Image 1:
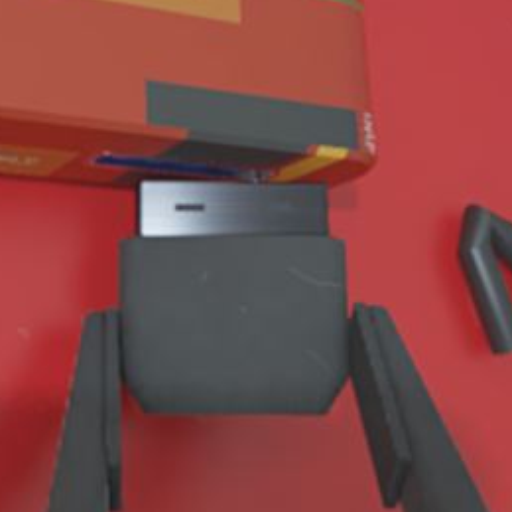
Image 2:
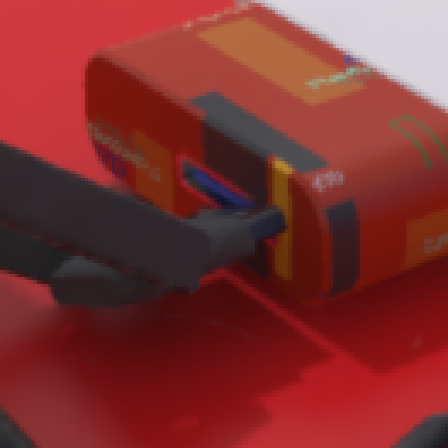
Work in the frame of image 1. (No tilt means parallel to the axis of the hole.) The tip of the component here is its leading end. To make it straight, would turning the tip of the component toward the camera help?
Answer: No
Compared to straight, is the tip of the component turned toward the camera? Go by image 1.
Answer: Yes
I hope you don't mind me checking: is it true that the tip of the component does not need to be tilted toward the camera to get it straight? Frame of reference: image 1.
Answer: Yes
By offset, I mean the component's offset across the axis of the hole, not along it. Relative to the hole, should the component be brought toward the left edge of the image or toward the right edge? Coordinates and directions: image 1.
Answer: It should be brought toward the left edge.
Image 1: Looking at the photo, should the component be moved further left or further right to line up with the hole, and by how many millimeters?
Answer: Further left, 7 mm
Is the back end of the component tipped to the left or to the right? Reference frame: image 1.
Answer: left
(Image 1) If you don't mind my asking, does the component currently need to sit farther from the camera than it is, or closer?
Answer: closer
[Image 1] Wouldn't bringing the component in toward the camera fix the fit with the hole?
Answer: Yes
